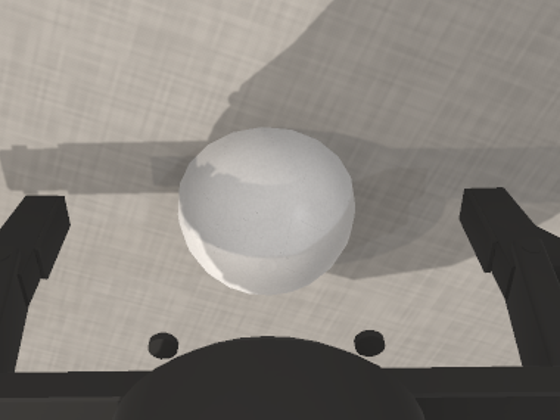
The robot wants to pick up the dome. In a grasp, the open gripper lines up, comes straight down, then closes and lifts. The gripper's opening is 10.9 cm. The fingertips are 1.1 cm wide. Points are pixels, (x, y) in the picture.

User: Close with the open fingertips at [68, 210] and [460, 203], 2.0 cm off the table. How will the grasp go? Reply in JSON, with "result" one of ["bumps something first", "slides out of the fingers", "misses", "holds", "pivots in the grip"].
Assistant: {"result": "slides out of the fingers"}
